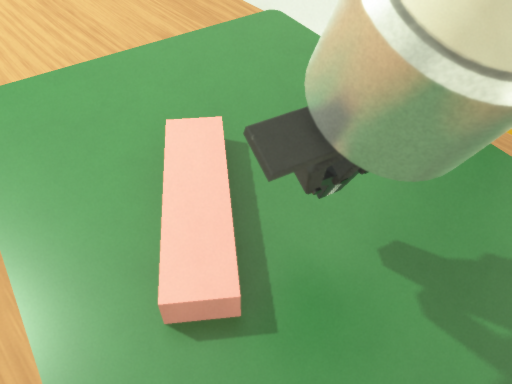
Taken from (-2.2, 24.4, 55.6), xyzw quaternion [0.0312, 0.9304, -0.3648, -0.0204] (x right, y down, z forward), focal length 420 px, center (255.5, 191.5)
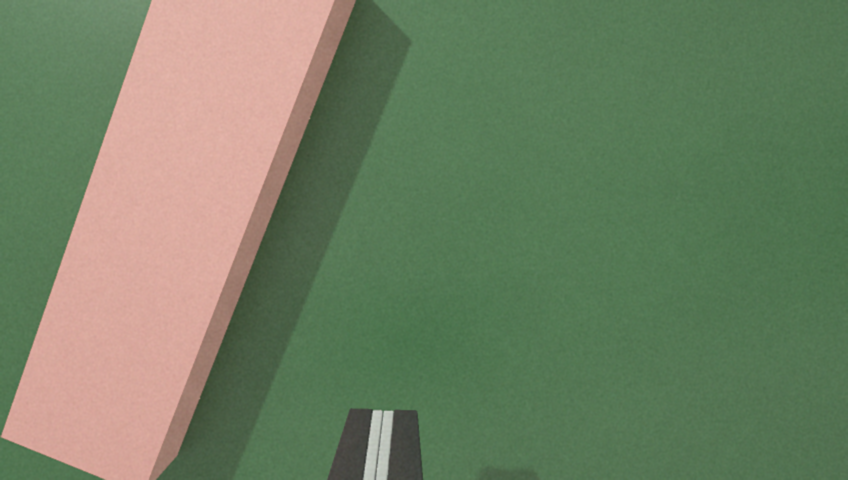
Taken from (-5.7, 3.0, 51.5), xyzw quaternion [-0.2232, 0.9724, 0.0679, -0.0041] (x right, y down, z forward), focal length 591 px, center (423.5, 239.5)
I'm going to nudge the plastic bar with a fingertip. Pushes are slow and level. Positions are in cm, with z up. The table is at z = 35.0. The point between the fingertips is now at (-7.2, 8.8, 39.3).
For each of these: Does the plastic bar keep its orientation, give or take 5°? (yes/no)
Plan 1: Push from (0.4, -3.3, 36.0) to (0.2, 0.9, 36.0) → yes
